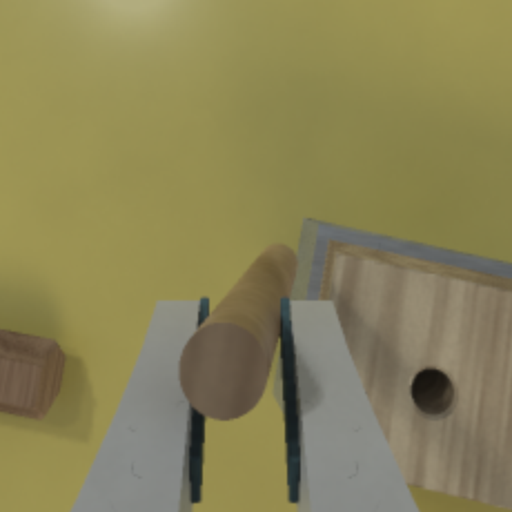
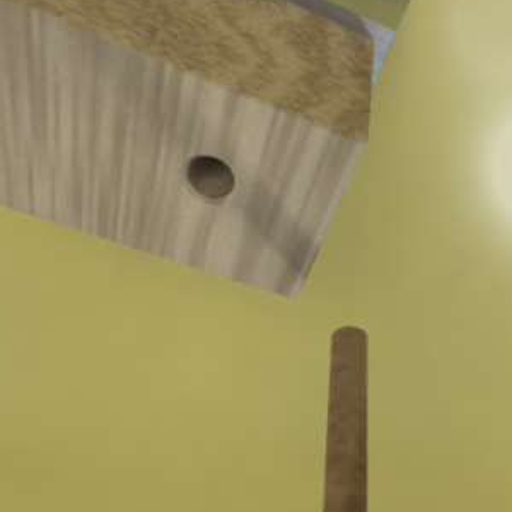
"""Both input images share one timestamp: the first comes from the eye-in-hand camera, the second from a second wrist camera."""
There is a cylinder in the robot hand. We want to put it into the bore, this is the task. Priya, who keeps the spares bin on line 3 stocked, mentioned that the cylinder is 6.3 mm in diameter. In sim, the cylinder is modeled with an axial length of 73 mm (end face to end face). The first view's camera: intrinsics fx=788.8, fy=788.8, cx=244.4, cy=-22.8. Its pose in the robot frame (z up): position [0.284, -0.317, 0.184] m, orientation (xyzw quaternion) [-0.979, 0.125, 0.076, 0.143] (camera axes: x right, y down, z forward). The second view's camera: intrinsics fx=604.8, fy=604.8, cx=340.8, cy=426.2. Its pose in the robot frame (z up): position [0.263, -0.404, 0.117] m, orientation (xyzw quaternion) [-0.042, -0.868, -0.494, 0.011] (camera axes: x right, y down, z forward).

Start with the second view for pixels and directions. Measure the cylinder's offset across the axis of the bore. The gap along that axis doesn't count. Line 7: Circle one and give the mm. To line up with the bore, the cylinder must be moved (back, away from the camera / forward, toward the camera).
Forward, toward the camera, 19.4 mm
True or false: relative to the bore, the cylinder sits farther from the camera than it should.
True
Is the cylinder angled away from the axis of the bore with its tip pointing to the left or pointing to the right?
Left
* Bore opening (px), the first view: (433, 392)
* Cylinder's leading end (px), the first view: (278, 264)
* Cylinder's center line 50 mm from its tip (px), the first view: (251, 315)
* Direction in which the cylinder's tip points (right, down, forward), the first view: [0.09, 0.25, 0.96]
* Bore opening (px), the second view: (209, 180)
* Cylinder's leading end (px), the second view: (349, 338)
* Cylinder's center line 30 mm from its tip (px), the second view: (345, 499)
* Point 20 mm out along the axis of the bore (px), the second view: (181, 276)
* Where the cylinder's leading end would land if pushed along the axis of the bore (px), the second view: (351, 306)
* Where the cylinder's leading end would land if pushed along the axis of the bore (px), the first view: (278, 259)
